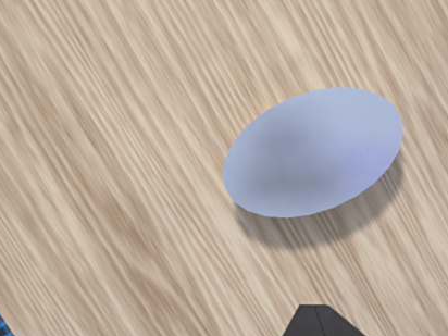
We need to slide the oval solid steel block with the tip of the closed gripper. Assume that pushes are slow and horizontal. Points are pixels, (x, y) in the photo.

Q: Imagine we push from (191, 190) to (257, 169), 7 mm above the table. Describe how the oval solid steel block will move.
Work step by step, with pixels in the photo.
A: In the photo, it goes mostly right.
The center of mass is at (310, 152).
The push's line passes through the center of mass.
Pushing right, through the center of mass, slides it with almost no turn.
Answer: It slides along with almost no turn.
